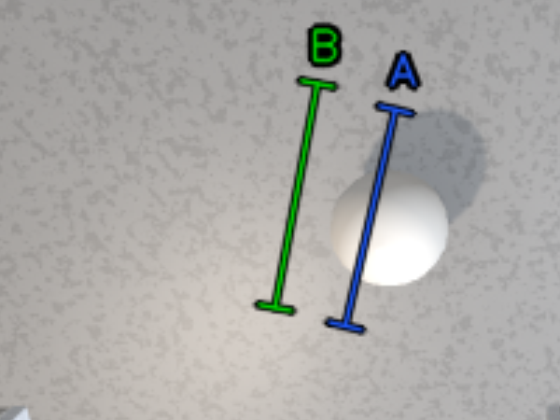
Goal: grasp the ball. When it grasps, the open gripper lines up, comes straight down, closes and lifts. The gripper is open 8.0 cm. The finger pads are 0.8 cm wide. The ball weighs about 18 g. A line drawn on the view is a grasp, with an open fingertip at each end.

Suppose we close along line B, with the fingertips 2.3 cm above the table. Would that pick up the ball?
No.
